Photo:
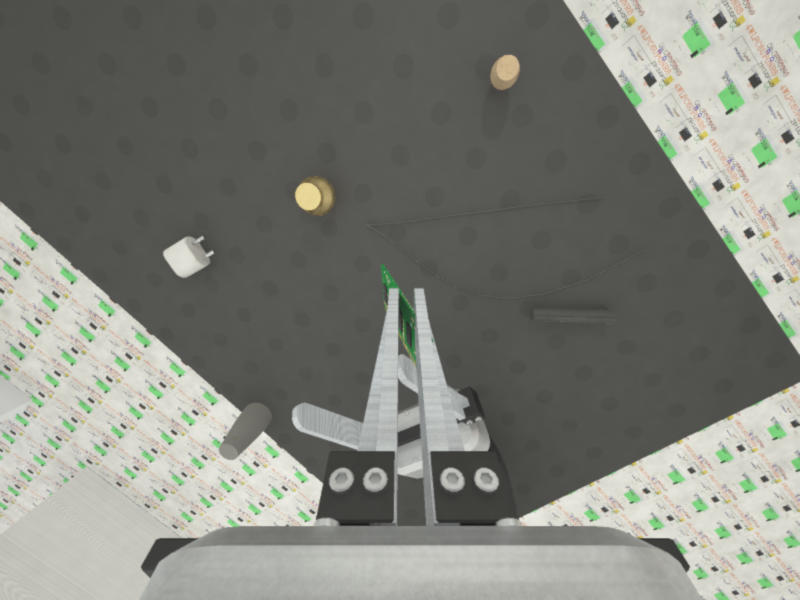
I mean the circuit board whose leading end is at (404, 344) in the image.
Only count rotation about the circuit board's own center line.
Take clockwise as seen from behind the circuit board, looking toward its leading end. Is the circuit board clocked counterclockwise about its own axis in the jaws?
Yes
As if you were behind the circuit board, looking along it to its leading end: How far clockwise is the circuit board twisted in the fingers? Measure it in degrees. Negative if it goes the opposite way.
-19.0
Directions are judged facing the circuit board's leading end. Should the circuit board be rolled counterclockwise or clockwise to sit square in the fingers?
Counterclockwise
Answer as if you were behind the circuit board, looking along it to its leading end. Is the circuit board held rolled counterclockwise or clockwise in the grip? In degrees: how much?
19.0° counterclockwise
